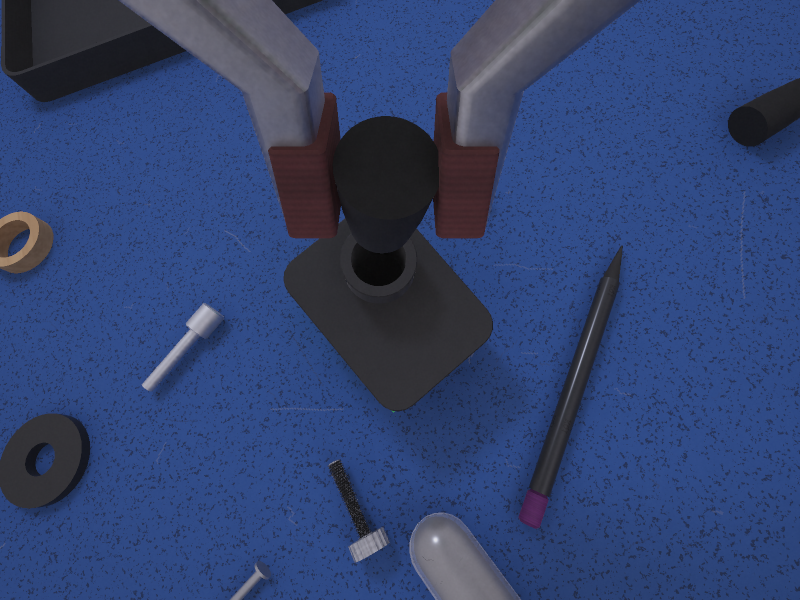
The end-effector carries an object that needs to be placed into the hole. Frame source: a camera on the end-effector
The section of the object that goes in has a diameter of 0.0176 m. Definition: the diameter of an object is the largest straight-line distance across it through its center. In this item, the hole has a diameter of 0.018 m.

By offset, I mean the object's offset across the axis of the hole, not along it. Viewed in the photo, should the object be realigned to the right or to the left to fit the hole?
Left
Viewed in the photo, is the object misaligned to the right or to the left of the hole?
Right
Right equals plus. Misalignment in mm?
1.5 mm
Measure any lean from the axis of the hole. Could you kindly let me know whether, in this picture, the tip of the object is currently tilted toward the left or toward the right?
The tip is tilted toward the left.
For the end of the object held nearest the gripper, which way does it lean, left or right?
right
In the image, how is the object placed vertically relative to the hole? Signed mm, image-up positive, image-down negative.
-1.2 mm
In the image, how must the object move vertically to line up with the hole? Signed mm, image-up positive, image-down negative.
+1.2 mm
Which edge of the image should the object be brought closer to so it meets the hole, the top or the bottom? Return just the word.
top
